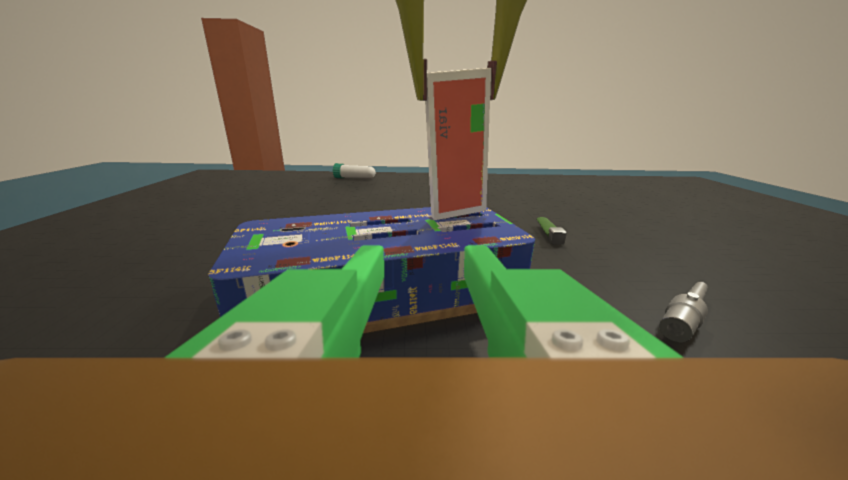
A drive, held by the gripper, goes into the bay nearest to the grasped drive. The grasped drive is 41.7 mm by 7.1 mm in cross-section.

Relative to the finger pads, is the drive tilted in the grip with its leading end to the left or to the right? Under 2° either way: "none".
right
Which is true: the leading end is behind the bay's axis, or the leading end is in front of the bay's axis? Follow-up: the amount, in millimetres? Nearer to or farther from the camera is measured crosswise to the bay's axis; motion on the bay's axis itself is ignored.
Hard to tell from this view: somewhere between 9.0 mm in front and 2.0 mm behind. I'd look again from closer, or from another side.
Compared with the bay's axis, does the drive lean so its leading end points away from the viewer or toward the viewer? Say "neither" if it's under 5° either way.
away
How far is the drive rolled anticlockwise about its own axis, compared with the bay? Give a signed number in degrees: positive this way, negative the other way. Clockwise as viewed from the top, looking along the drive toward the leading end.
0
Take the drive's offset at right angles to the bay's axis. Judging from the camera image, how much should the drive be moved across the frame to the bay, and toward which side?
2.1 mm toward the left
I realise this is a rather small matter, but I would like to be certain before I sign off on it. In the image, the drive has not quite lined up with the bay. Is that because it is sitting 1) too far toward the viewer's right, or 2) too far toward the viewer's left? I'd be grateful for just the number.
1
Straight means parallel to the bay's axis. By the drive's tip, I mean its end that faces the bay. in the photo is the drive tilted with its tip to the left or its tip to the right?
right
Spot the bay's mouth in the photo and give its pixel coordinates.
(456,215)
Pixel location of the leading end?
(459,213)
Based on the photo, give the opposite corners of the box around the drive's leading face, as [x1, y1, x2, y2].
[431, 207, 486, 220]
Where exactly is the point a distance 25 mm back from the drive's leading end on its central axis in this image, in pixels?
(458,182)
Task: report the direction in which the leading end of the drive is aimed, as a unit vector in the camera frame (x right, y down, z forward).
[0.06, 0.87, 0.48]
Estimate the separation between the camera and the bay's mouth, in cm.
24.8 cm
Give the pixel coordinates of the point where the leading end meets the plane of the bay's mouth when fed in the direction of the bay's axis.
(458,217)
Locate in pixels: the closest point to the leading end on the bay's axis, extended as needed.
(456,212)
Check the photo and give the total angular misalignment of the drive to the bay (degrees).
7
